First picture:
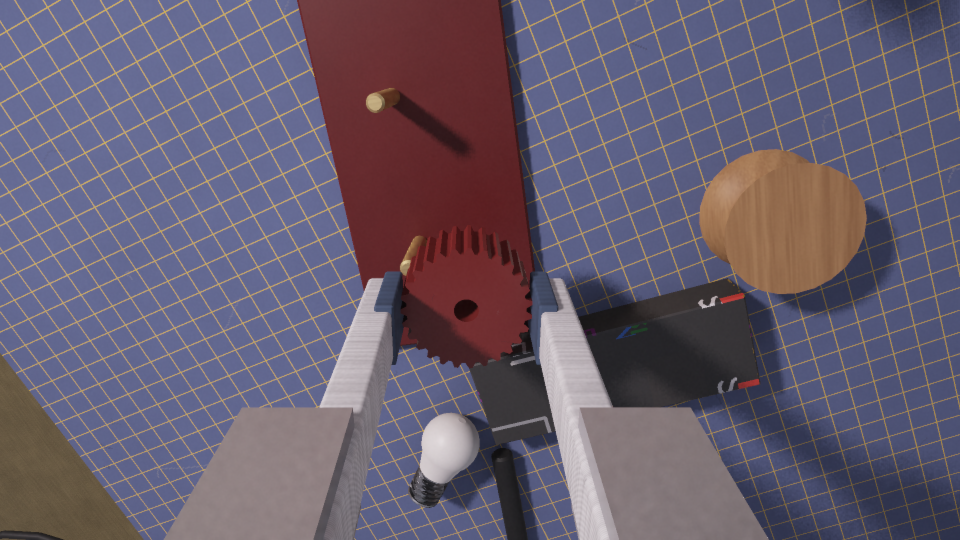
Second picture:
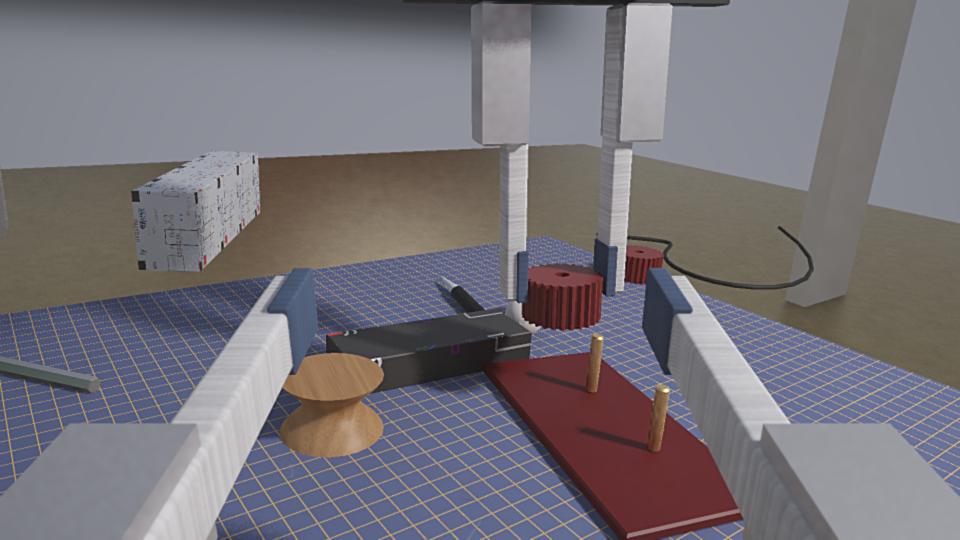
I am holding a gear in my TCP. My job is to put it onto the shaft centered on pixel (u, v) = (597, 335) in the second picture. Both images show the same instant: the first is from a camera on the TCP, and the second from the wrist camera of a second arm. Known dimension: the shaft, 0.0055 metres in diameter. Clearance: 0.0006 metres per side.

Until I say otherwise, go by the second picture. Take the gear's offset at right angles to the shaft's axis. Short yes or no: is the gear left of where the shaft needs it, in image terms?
Yes
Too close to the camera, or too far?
Too close.
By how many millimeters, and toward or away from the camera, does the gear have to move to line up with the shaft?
7.0 mm away from the camera.
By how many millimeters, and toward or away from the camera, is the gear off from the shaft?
7.0 mm toward the camera.
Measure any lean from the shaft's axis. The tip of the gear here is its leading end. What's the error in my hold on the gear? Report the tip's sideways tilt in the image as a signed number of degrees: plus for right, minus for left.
4°
